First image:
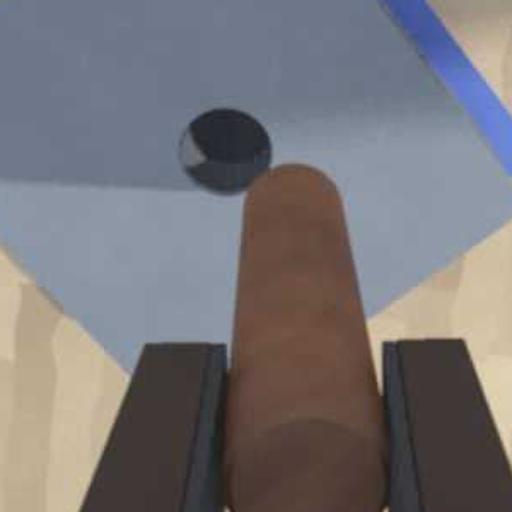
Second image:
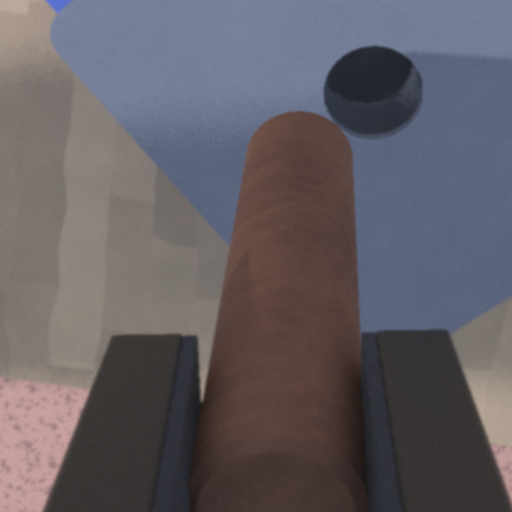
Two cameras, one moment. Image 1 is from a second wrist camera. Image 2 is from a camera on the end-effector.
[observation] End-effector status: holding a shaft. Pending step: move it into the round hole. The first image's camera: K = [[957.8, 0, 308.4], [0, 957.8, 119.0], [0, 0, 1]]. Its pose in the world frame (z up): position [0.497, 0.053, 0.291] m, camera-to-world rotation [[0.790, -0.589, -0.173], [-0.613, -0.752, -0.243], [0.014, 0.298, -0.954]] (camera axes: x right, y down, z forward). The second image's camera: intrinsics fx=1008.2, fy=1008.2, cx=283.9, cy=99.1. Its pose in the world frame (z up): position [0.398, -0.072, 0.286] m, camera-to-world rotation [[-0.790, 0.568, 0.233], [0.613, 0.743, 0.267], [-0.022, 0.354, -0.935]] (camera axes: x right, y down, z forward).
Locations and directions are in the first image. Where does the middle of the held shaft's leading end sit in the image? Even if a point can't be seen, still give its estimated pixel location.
(293, 208)
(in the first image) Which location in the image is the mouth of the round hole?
(225, 152)
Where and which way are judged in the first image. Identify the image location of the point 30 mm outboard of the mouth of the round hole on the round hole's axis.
(216, 198)
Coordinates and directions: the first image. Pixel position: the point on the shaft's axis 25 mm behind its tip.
(295, 256)
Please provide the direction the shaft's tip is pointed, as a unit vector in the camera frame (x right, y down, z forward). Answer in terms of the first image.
[-0.03, -0.26, 0.96]
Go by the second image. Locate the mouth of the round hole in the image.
(373, 93)
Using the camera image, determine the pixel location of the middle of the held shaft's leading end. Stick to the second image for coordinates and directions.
(299, 156)
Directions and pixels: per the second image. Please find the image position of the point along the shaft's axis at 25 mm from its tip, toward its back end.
(295, 219)
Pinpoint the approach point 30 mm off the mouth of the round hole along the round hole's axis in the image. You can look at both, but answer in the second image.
(382, 144)
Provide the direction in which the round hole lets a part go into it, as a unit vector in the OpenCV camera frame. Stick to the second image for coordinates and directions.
[0.02, -0.35, 0.94]
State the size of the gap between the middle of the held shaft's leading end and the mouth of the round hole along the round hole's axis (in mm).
36.0
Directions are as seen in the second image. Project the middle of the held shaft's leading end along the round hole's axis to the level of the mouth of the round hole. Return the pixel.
(300, 93)
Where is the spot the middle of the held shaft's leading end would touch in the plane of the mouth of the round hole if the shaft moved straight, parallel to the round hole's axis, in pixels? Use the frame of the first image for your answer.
(293, 152)
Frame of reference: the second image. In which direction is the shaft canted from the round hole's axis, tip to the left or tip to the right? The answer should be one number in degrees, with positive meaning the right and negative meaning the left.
1
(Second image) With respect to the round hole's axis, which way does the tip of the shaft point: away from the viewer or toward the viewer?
toward
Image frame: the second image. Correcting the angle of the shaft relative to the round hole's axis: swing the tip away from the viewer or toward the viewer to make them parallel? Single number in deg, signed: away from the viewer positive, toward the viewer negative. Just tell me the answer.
2
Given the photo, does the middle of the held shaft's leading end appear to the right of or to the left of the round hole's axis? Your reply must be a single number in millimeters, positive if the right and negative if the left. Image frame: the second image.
-16.6
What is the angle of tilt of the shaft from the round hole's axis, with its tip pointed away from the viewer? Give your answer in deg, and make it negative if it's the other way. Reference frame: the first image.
2
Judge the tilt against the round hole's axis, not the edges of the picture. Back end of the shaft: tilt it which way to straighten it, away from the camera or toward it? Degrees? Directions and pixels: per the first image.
Away from the camera, 2°
